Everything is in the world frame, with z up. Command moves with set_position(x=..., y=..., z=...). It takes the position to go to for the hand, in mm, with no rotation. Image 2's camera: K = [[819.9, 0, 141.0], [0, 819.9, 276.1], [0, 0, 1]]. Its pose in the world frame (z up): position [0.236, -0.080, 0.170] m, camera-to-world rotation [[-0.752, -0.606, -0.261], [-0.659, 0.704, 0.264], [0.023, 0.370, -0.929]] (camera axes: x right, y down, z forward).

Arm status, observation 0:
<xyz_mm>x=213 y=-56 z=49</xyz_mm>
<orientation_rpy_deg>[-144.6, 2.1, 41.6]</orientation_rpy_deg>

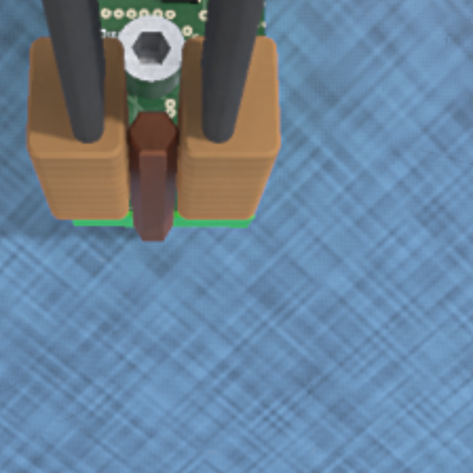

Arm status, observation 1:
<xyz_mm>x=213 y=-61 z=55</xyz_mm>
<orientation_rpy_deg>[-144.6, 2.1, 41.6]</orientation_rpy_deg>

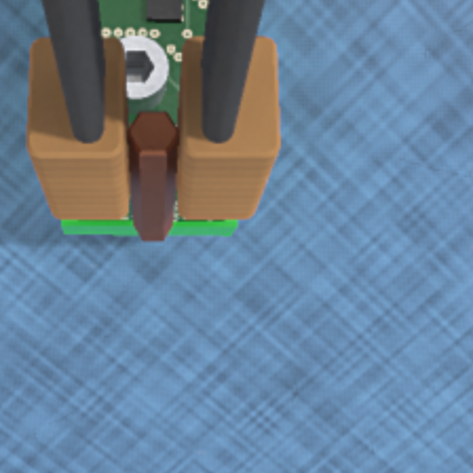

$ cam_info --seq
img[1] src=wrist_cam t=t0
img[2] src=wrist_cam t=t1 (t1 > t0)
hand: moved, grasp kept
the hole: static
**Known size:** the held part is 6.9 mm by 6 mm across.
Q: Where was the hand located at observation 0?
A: x=213 y=-56 z=49
